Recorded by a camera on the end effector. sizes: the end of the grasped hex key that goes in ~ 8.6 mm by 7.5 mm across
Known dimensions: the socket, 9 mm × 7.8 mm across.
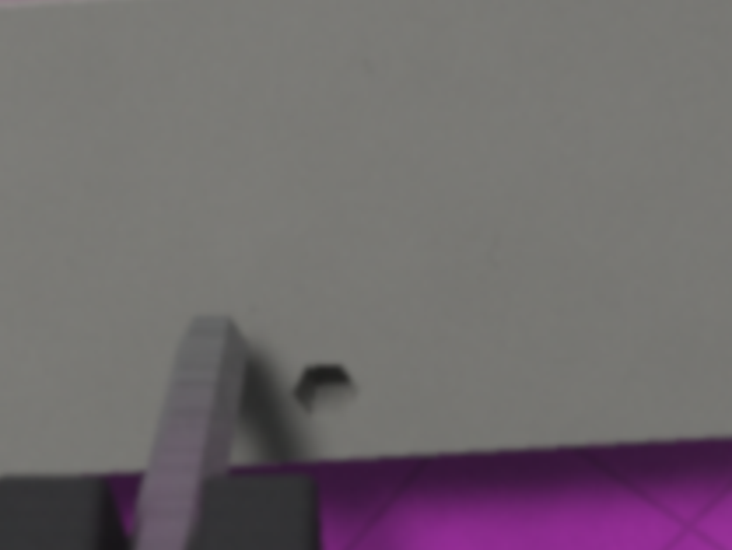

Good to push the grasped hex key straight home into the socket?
Not yet. Tilt the grasped hex key's back end 4.0° toward the viewer, pivoting on its tip. Roll it 4.2° anticlockwise, as seen from its back end. Shift the grasped hex key 15.0 mm to the right and 6.8 mm away from the viewer. Then slide it straight in.
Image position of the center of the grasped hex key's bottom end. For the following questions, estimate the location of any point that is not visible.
(214, 340)
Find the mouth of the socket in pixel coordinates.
(326, 391)
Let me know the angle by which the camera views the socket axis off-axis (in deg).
26.3°
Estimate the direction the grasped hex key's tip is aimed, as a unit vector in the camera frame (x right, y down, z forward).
[-0.01, -0.58, 0.82]
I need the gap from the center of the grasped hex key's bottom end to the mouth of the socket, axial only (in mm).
6.0 mm
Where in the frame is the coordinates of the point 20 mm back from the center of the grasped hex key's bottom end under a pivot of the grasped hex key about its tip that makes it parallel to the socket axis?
(192, 415)
